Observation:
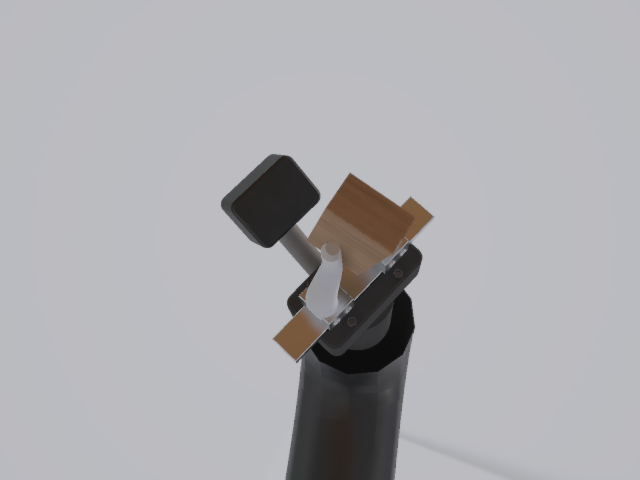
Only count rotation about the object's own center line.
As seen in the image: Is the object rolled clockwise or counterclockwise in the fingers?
Counterclockwise
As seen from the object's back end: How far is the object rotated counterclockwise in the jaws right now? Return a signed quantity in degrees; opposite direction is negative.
-10
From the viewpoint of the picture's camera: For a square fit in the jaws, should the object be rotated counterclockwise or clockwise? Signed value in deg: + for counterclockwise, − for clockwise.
-10
